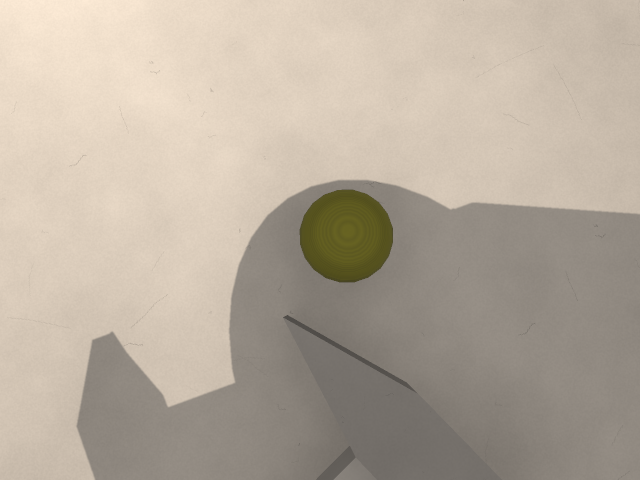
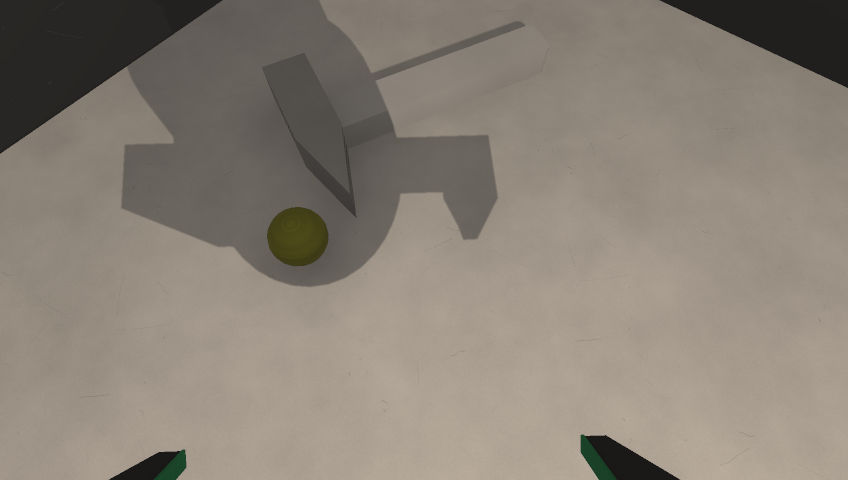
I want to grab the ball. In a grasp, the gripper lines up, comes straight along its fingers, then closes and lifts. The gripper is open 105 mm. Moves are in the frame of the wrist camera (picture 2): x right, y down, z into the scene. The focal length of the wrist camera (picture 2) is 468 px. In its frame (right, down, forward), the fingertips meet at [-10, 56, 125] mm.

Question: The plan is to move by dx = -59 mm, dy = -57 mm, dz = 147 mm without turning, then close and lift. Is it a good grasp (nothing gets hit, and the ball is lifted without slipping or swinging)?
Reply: Yes

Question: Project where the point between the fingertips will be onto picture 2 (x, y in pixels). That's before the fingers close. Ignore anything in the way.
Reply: [304, 238]

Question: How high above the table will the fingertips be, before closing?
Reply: 6 mm

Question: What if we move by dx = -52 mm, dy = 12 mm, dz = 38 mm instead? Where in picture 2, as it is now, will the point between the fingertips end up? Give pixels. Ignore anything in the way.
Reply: [244, 437]

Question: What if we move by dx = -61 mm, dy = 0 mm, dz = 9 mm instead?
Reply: [173, 436]
